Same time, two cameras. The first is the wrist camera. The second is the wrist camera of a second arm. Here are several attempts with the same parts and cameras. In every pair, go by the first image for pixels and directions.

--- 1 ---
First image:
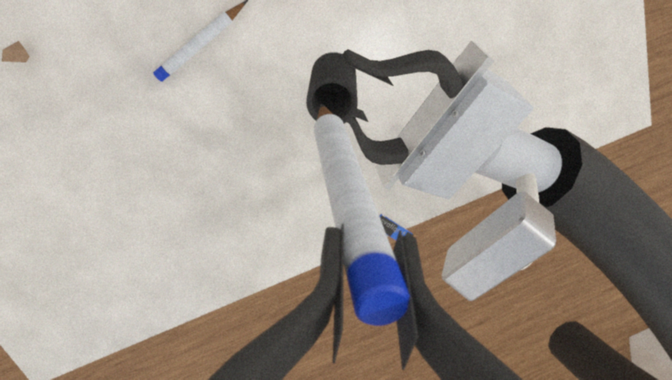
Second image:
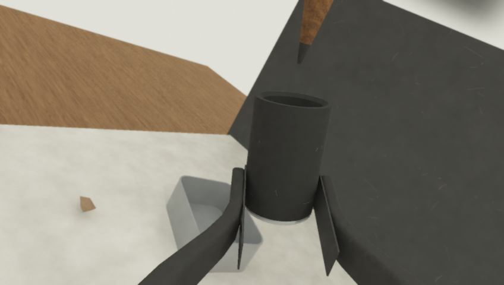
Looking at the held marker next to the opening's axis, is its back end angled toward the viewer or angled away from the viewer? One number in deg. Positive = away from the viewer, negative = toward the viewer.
-4
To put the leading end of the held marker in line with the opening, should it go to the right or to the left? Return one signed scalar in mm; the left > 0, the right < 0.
-5.1
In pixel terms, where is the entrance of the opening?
(331, 103)
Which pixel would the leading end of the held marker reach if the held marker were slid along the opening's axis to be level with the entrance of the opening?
(322, 96)

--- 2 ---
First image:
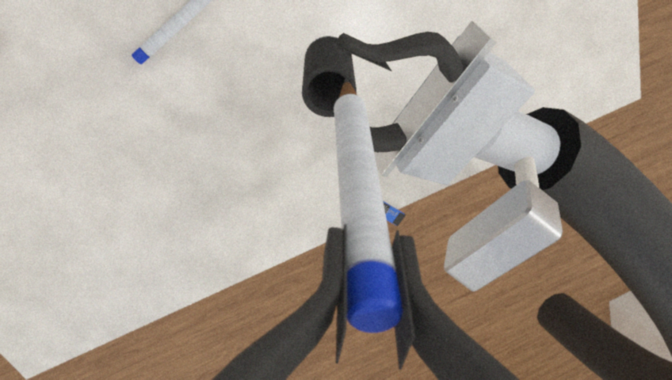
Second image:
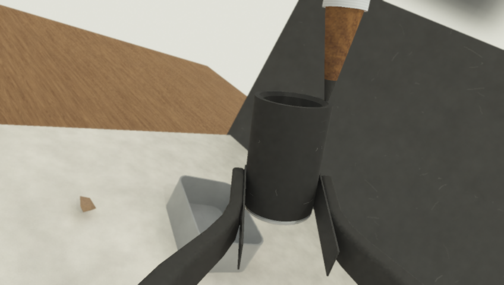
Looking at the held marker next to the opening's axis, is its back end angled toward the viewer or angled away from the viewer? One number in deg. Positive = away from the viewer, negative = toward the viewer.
0
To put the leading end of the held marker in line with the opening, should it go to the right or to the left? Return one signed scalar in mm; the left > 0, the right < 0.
8.7
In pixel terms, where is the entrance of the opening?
(329, 93)
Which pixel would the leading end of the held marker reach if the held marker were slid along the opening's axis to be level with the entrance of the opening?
(346, 78)

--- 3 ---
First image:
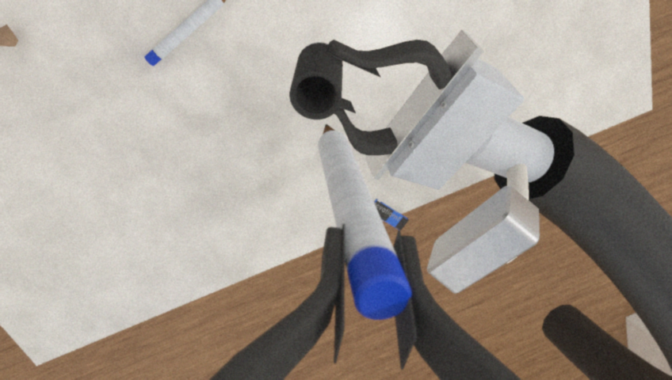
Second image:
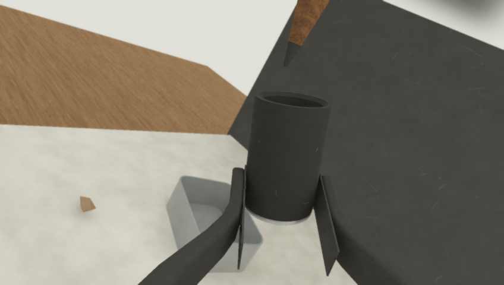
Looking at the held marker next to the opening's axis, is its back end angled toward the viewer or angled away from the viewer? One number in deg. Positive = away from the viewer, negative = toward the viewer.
-13
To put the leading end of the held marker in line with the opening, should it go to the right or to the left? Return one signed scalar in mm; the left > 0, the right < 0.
7.2
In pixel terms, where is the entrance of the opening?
(315, 96)
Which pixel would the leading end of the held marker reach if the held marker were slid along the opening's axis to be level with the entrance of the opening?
(327, 114)
